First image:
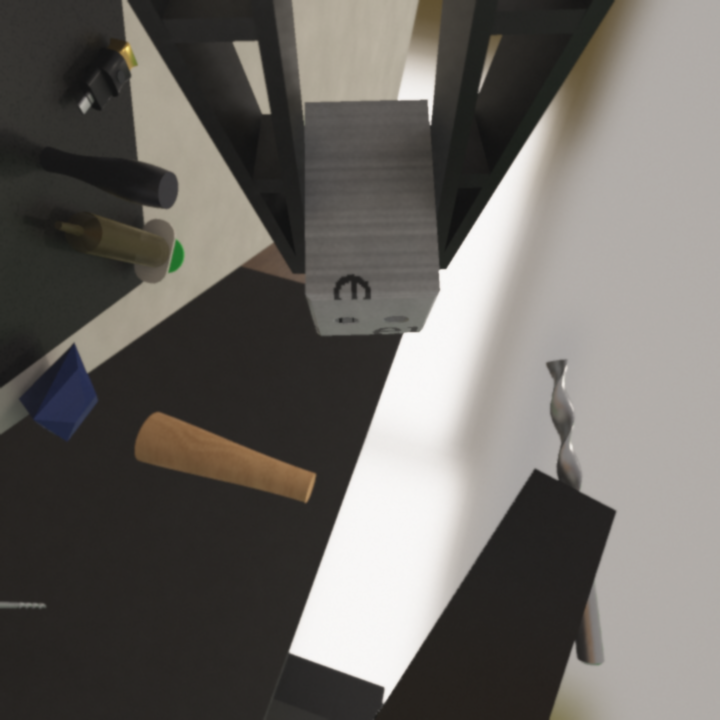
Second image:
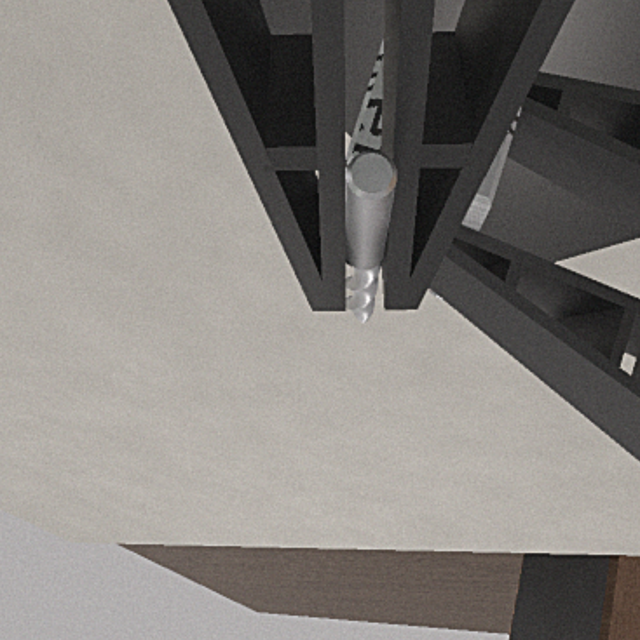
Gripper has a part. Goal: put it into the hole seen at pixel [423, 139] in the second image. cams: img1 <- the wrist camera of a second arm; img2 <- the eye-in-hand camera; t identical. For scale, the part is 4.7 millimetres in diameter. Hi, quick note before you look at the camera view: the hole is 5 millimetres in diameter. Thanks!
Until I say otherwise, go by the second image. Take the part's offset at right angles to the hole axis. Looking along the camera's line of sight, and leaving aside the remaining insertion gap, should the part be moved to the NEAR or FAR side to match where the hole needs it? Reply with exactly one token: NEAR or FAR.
FAR
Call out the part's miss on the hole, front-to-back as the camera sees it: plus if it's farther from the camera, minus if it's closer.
-32.5 mm
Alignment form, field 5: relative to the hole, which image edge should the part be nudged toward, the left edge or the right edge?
Right edge
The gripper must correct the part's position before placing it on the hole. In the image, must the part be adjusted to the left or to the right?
To the right
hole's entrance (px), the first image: [395, 319]
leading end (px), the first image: [556, 361]
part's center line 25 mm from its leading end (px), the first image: [570, 485]
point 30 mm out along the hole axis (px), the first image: [402, 467]
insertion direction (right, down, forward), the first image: [-0.03, -0.98, 0.21]
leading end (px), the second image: [358, 309]
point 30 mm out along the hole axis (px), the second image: [444, 46]
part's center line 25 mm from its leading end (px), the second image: [363, 265]
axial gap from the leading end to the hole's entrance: 9.4 mm
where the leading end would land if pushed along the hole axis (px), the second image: [357, 321]
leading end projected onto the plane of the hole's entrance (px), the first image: [551, 317]
